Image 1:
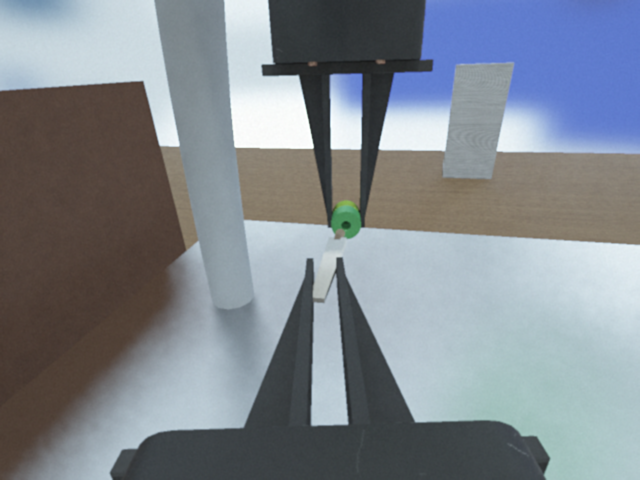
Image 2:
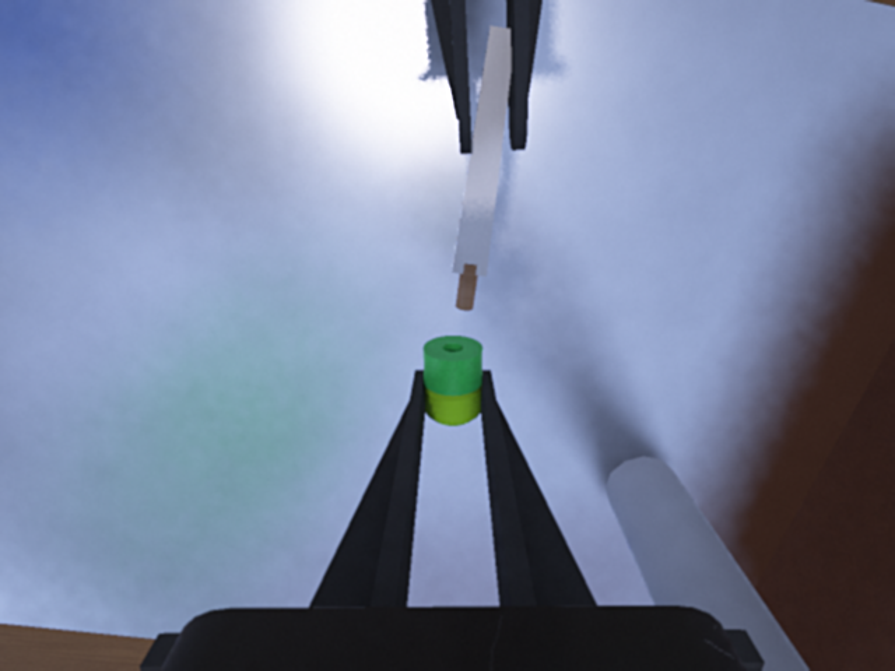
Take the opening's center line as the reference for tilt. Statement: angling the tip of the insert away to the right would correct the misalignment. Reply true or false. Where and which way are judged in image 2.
true
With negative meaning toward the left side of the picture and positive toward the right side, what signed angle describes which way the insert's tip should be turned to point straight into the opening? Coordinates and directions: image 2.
+7°
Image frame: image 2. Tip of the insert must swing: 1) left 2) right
2
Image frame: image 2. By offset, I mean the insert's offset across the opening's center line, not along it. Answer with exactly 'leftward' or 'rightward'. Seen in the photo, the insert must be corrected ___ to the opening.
leftward
